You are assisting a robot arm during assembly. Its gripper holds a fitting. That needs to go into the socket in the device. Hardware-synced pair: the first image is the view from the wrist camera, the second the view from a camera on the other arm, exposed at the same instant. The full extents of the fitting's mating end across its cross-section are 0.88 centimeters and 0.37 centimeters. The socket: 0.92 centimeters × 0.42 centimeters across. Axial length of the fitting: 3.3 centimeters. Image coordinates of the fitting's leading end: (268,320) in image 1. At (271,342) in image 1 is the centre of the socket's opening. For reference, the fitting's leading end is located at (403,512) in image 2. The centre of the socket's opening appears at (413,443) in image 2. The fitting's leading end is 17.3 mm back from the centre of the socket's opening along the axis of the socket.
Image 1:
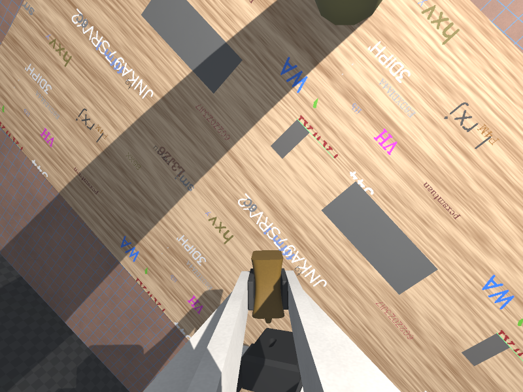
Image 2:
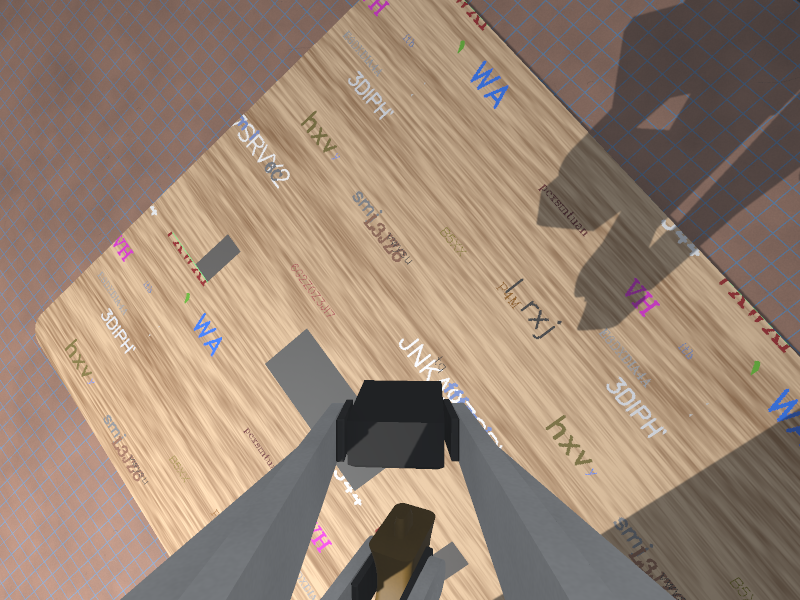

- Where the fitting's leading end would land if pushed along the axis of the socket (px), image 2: (402,462)
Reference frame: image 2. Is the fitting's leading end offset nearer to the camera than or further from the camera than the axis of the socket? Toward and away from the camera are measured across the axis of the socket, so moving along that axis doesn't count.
Nearer
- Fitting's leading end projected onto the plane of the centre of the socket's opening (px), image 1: (269,355)
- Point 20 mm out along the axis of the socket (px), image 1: (270,305)
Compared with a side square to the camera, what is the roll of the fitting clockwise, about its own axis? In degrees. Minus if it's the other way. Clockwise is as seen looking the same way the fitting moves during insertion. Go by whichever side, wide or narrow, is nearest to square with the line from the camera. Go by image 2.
-24.8
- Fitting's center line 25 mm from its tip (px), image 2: (404,580)
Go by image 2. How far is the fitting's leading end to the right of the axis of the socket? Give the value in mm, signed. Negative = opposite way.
-3.6
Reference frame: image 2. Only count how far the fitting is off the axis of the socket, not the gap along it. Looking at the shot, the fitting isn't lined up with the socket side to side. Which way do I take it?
Right
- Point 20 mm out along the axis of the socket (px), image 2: (414,496)
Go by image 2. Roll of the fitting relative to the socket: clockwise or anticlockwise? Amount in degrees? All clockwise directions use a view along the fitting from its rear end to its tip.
Anticlockwise, 20.5 degrees
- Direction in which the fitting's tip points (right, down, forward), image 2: [-0.01, -0.99, -0.16]
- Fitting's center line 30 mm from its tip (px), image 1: (267,260)
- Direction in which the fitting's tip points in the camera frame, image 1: [0.02, 1.00, -0.03]
